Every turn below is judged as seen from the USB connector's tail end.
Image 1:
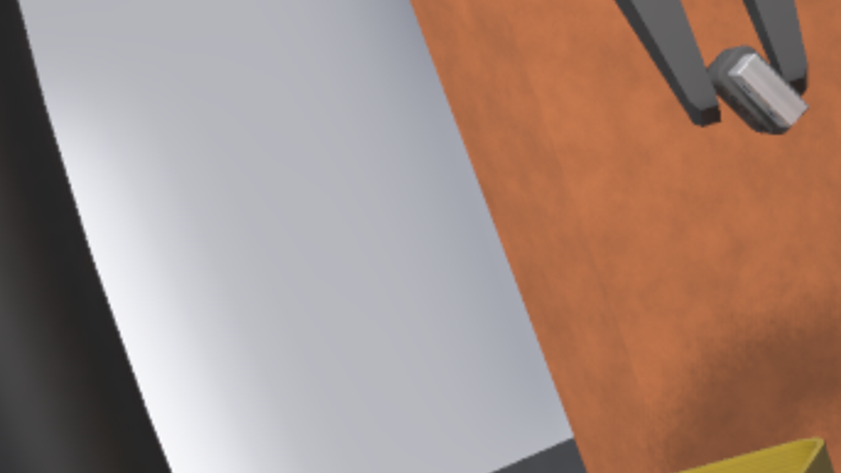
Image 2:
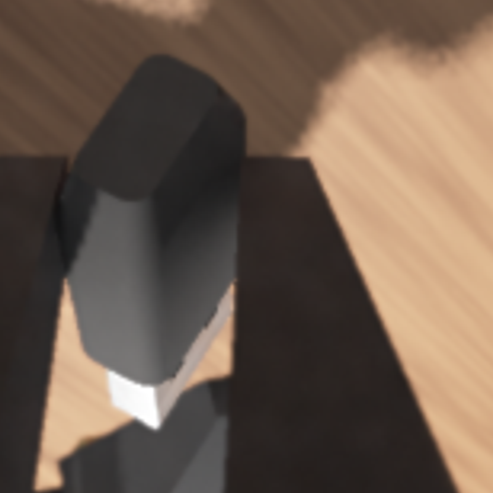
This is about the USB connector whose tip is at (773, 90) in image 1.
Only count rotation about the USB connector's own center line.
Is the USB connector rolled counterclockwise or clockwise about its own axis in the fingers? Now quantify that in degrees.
clockwise, 29°

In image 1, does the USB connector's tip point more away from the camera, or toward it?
toward
